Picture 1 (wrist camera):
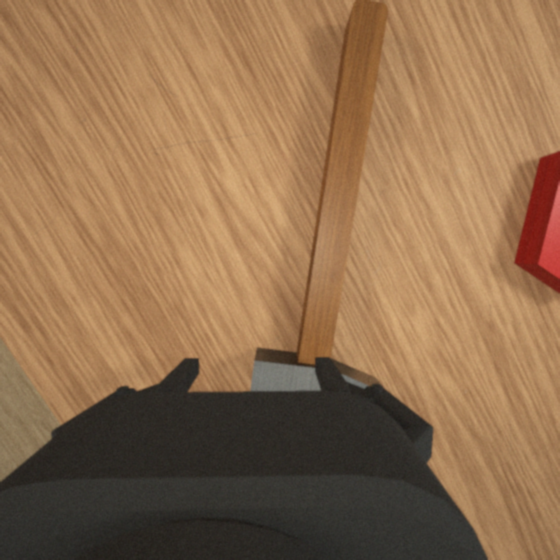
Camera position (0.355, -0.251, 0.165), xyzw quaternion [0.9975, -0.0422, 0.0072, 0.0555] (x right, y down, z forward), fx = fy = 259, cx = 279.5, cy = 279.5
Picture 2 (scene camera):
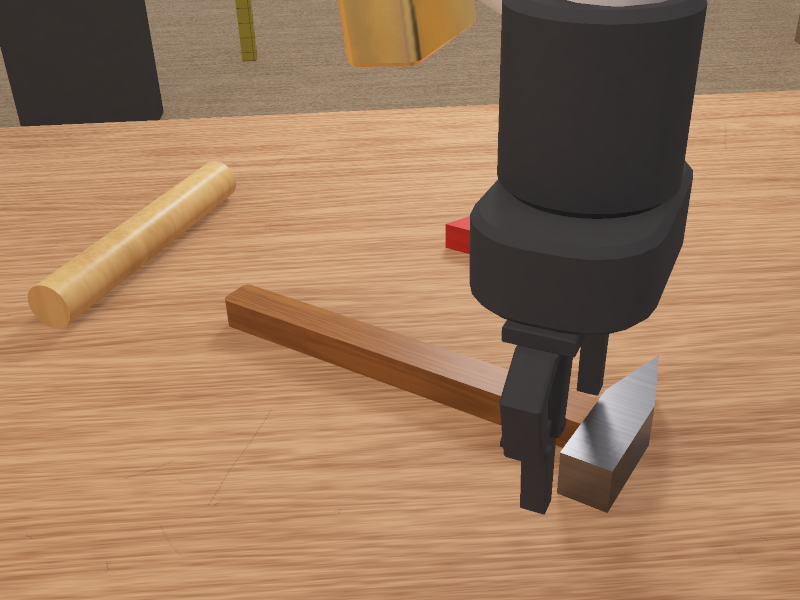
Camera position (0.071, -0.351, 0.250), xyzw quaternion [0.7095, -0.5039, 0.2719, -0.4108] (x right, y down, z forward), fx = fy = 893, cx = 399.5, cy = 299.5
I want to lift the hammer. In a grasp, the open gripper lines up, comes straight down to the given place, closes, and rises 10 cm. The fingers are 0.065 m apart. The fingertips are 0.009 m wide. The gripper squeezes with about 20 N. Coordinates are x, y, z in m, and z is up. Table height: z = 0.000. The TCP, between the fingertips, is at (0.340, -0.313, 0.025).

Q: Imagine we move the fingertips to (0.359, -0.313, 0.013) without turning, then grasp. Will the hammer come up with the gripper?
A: Yes.

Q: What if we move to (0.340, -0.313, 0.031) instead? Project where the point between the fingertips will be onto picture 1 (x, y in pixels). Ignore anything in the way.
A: (256, 370)
